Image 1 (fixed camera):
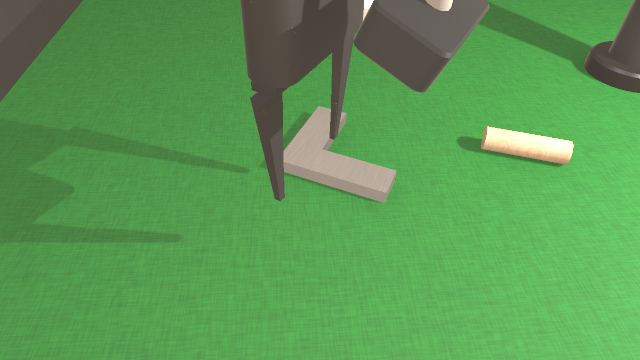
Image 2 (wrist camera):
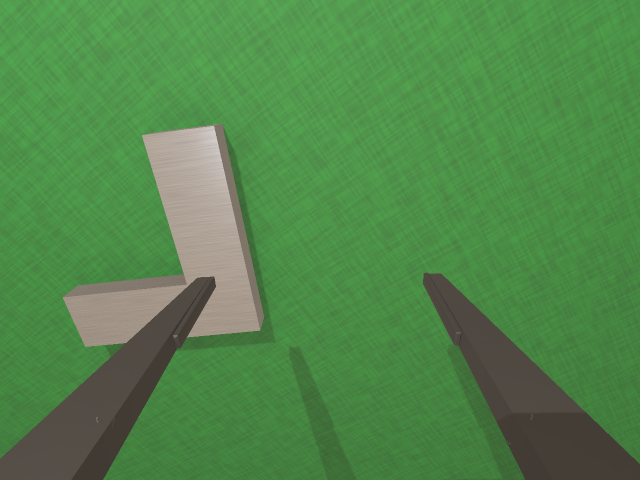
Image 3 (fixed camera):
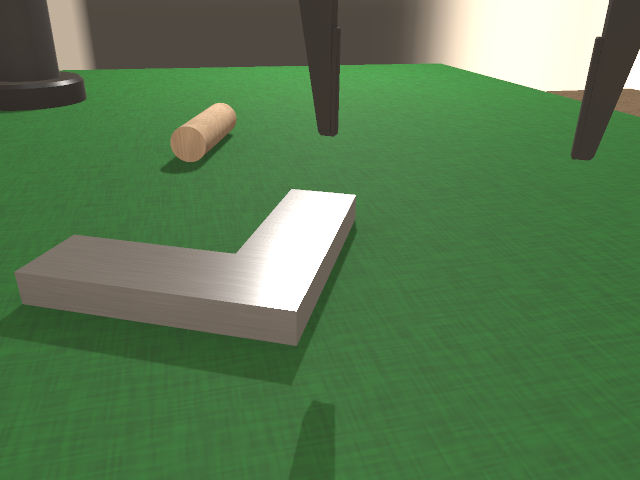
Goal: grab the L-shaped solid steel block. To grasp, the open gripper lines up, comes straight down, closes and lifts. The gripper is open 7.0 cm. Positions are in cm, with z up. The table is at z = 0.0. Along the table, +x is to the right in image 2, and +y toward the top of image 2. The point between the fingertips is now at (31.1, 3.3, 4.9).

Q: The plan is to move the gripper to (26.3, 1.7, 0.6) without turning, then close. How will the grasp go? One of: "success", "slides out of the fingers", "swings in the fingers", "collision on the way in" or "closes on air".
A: success

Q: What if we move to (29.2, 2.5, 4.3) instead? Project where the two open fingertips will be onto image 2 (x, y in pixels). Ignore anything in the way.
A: (168, 294) and (361, 291)

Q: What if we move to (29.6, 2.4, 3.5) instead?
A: (189, 286) and (371, 283)

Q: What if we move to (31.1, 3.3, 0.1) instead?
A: (245, 231) and (396, 228)

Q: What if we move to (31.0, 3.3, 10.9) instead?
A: (111, 443) and (500, 442)
